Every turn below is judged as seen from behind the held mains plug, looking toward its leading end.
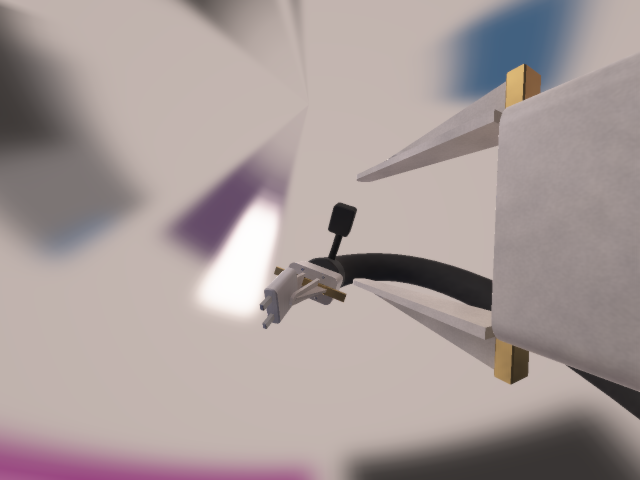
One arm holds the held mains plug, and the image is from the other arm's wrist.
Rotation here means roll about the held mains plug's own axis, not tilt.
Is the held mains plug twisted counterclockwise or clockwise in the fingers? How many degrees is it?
clockwise, 12 degrees
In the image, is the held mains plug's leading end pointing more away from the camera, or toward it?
toward
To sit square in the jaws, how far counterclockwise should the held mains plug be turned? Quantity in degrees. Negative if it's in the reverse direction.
12
